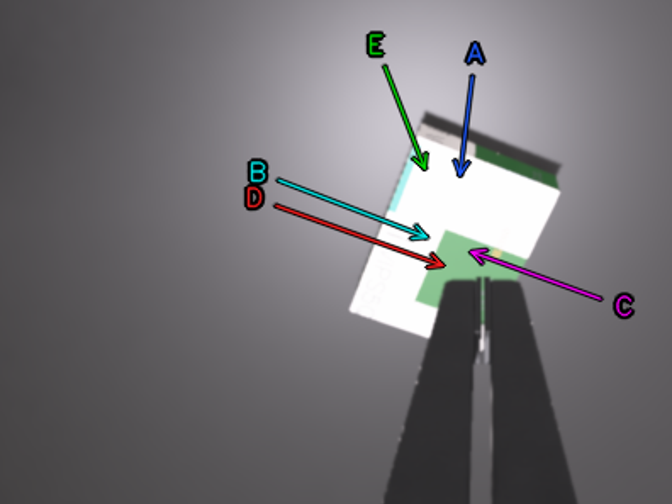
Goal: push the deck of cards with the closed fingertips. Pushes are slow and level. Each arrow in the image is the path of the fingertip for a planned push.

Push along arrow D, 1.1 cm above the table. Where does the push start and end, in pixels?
From (275, 205) to (442, 265)

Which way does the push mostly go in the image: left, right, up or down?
right

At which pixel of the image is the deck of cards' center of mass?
(451, 244)

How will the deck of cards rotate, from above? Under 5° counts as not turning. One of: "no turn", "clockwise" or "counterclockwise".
counterclockwise
